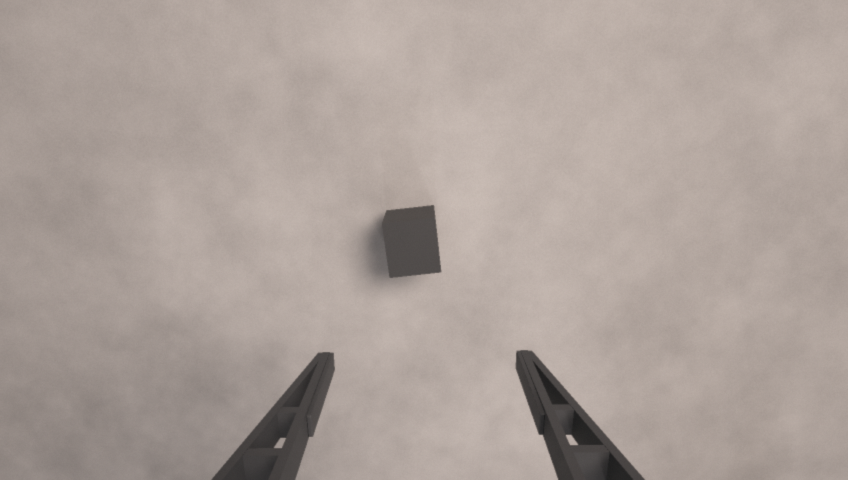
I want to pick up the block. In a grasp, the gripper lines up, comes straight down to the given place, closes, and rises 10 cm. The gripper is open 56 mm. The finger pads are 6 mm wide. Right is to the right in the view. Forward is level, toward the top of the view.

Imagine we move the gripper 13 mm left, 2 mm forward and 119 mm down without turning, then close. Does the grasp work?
Yes

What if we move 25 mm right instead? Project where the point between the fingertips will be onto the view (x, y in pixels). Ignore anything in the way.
(506, 360)

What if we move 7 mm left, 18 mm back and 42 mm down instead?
(407, 346)
